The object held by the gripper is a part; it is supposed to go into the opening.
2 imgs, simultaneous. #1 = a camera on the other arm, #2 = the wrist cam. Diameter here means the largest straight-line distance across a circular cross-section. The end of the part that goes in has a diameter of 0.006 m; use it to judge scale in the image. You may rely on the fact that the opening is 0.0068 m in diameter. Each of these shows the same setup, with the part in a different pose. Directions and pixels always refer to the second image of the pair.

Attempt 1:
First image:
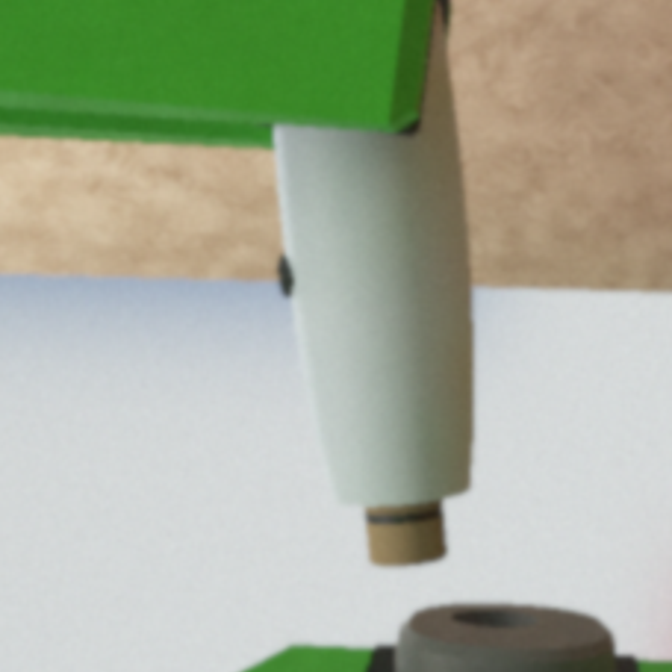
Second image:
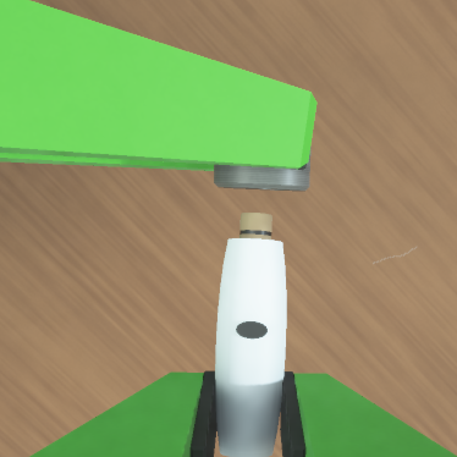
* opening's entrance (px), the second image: (272, 189)
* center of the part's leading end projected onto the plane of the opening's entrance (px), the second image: (257, 188)
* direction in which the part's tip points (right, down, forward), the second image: [0.05, -1.00, -0.07]

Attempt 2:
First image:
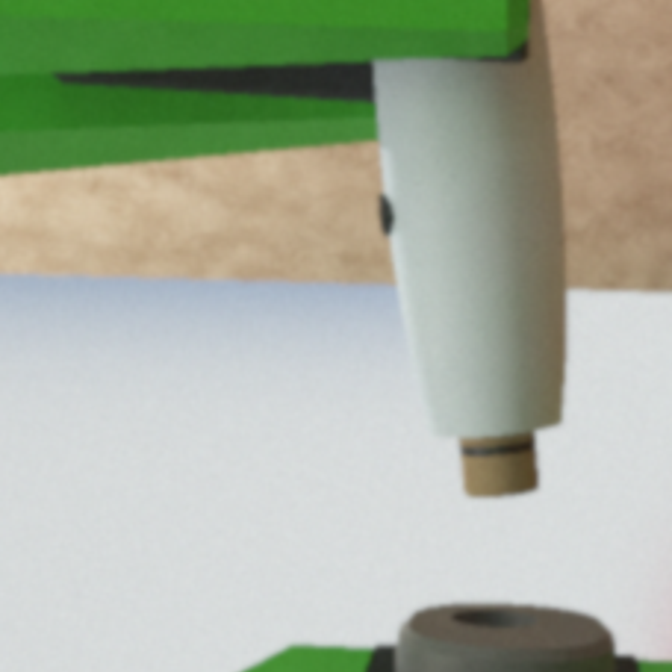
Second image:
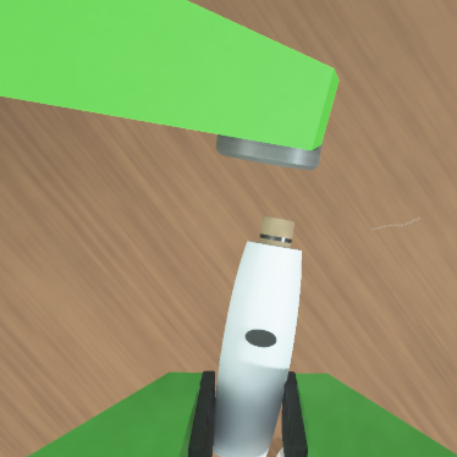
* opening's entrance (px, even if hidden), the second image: (277, 163)
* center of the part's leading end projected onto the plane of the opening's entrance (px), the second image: (287, 165)
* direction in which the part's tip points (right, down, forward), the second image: [0.17, -0.97, -0.15]
